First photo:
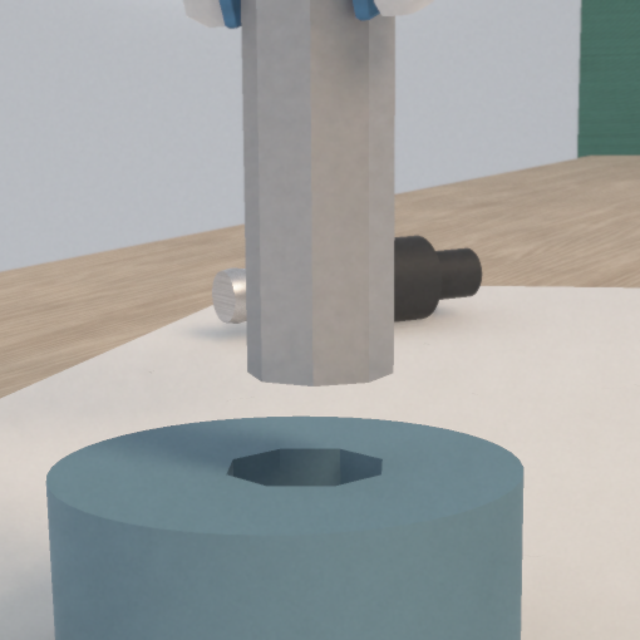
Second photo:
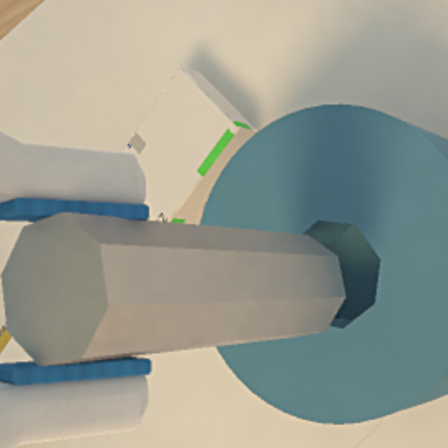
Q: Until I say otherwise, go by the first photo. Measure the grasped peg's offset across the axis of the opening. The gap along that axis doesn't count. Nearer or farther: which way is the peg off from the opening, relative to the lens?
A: Nearer

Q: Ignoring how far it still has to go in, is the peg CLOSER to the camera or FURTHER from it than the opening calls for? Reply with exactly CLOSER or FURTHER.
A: CLOSER

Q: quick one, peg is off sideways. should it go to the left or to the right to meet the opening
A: to the left

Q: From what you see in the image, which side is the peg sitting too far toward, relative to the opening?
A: The right

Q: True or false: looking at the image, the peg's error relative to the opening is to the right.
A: True
